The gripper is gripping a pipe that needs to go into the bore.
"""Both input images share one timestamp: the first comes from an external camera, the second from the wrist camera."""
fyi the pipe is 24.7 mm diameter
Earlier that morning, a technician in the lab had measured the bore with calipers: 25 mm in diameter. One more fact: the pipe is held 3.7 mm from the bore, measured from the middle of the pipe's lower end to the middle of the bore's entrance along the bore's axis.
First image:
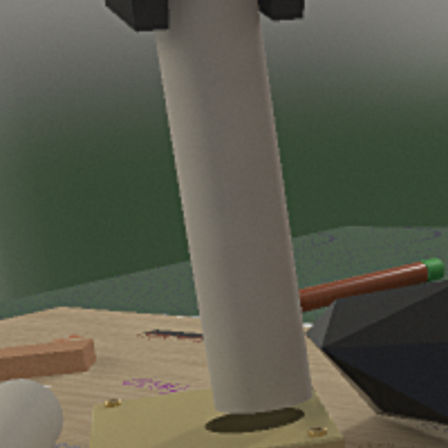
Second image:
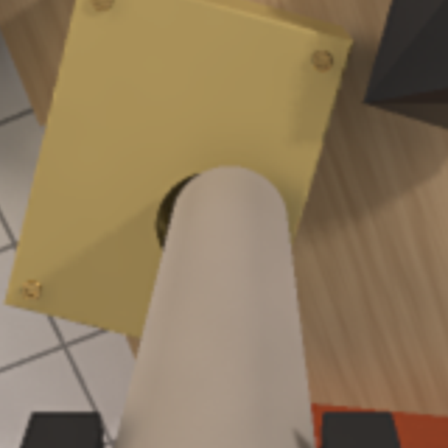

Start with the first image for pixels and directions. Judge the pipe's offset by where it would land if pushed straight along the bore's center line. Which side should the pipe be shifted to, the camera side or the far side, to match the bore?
The camera side, 3.5 mm.

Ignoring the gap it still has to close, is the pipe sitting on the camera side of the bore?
No

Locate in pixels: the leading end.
[264, 400]

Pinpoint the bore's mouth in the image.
[255, 419]

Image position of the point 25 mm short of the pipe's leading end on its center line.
[249, 302]

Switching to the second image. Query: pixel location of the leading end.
[229, 221]

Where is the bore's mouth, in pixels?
[212, 226]

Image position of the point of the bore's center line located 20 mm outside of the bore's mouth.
[209, 260]

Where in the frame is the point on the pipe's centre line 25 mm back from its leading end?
[227, 264]

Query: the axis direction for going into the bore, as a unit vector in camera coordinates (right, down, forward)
[0.00, -0.21, 0.98]

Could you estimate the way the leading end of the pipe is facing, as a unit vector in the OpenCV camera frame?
[0.01, -0.21, 0.98]

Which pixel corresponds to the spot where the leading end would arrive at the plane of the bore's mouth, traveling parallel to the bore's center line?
[230, 215]

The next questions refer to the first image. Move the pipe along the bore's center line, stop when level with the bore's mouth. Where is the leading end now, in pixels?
[266, 415]

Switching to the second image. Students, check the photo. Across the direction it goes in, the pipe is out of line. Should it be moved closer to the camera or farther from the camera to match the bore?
Farther

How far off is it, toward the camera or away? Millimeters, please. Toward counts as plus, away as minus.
+2.7 mm

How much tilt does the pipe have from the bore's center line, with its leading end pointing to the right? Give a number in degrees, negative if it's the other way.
0.3

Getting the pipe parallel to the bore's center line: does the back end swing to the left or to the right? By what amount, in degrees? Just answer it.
0.3° right
